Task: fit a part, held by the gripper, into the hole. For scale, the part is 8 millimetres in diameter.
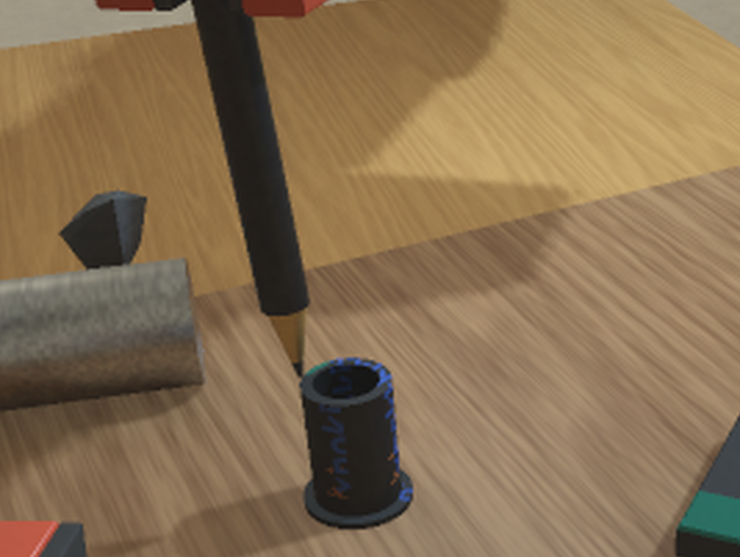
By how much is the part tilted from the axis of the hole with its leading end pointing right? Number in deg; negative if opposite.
4

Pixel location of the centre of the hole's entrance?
(345,381)

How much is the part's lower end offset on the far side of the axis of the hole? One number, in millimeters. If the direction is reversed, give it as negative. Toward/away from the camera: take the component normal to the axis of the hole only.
1

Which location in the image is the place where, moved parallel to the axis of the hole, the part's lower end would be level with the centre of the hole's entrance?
(301,382)

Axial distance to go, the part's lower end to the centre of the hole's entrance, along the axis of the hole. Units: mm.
1 mm

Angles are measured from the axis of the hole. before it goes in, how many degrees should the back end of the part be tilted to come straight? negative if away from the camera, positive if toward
+2°

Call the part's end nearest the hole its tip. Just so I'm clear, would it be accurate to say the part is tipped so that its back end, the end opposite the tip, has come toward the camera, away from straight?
No

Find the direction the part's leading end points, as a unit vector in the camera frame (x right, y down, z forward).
[0.12, 0.80, 0.58]

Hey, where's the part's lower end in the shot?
(300,376)
